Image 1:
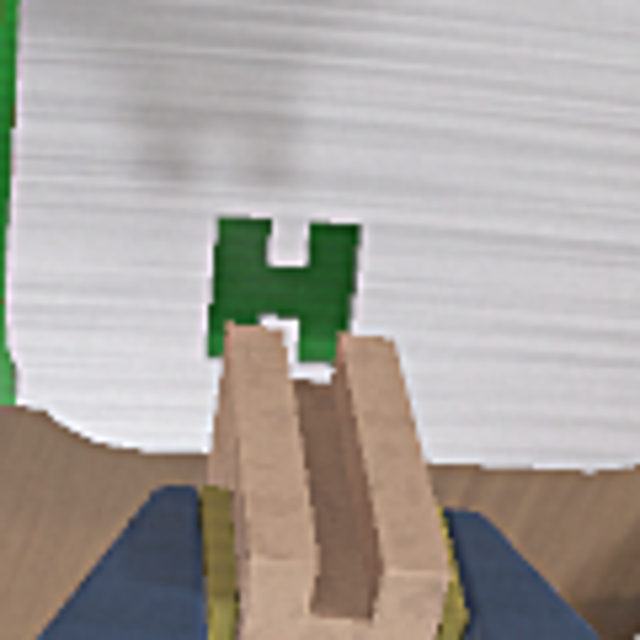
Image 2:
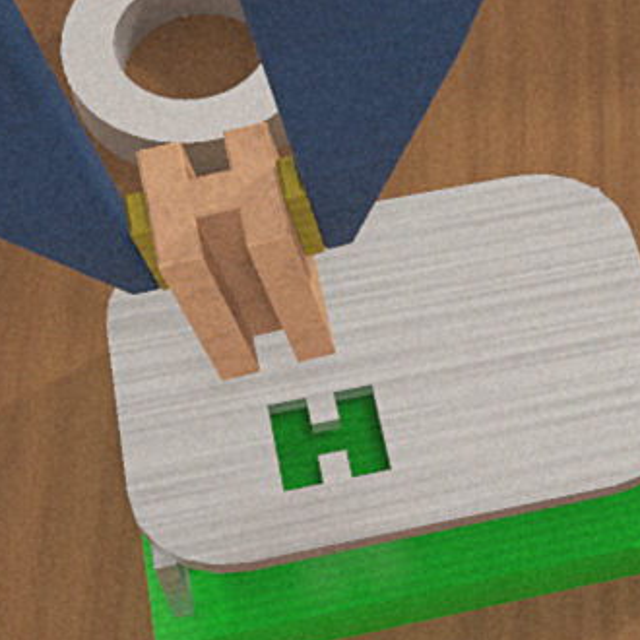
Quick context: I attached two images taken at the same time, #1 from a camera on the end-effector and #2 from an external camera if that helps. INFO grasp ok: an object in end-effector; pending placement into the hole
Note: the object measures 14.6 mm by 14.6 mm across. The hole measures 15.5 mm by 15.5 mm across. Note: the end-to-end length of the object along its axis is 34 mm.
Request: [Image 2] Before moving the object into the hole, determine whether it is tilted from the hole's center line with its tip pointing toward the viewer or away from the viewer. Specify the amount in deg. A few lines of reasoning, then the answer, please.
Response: Tip at [268, 316]
30 mm back along its center line: [219, 208]
If it were straight, that would be at [231, 148]
The difference has a component of 49.5 px toward the viewer
At about 6.48 px/mm, that's 49.5 / 6.48 = 7.6 mm
Its back end leans asin(7.6 / 30) = 15° that way, so its tip points away from the viewer
Answer: Away, 15 degrees
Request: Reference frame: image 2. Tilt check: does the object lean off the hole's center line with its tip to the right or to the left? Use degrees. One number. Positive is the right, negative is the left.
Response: 5
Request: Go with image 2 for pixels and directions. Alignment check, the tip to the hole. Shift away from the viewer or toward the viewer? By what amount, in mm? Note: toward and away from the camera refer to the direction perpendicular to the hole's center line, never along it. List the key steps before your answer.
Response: Image 2: tip at [268, 316], hole at [328, 437]
Image 1: tip at [299, 400], hole at [283, 292]
Let g be the gap along the axis, d the offset away from image 2's camera, and s the offset to the right in image 2
s ≈ -4.5 mm
In image 2 it looks 16.4 mm out along the axis: 0.59 g + 0.81 d + 0.01 s = 16.4
In image 1 it looks 8.3 mm out along the axis: 0.31 g - 0.7 d + 0.64 s = 8.3
Solving: g = 31.0 mm, d = -2.3 mm
Answer: Away, 2.3 mm
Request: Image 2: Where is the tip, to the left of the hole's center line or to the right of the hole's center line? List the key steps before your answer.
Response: Tip at [268, 316], hole at [328, 437]
Gap along the axis ≈ 31.0 mm
Pushed straight in, it lands at [299, 454]
Its miss has a component of 32.1 px to the left
Scale that way ≈ 7.1 px/mm
Offset = 32.1 / 7.1 = 4.5 mm
Answer: Left
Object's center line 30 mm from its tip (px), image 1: [330, 615]
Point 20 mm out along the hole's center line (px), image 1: [324, 345]
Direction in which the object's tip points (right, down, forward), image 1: [0.08, -0.62, 0.78]
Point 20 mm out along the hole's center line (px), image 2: [311, 350]
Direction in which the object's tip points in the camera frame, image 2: [0.03, 0.33, 0.94]
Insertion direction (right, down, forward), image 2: [0.01, 0.57, 0.82]
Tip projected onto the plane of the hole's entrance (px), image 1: [239, 309]
